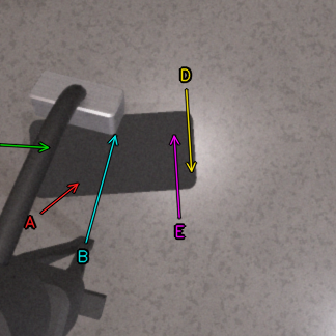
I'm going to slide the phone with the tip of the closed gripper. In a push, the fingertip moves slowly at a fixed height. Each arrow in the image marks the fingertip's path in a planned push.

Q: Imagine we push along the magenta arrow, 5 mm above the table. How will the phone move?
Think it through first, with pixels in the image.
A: The push goes from [179, 217] to [174, 136].
In the image, it goes mostly up.
The center of mass is at [114, 154].
The push's line passes right of the center of mass.
Pushing up, right of the center of mass, turns it counterclockwise.
Answer: It slides, and turns counterclockwise by about 30° (seen from above).
